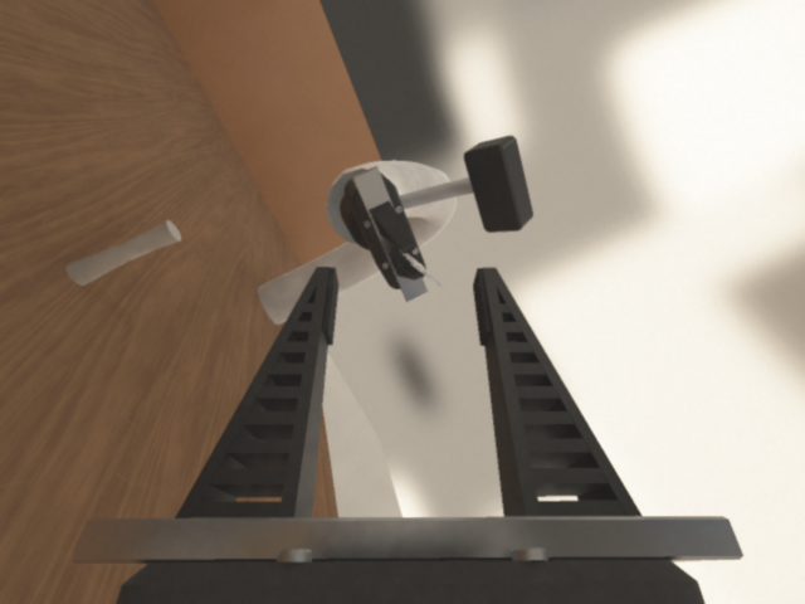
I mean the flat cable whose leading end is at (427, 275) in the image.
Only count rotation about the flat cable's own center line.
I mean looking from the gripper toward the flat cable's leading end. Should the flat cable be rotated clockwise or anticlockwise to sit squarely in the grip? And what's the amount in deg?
Anticlockwise, 28°
